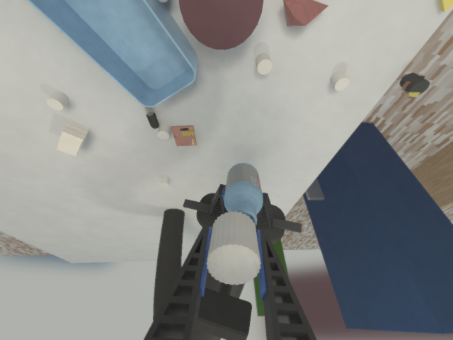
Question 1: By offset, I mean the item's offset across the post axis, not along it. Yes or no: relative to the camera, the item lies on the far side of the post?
No
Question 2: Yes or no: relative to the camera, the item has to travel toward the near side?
No
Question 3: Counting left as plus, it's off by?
5.2 mm
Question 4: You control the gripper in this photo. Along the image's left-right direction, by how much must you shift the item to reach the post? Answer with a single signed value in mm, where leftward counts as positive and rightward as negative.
-5.2 mm
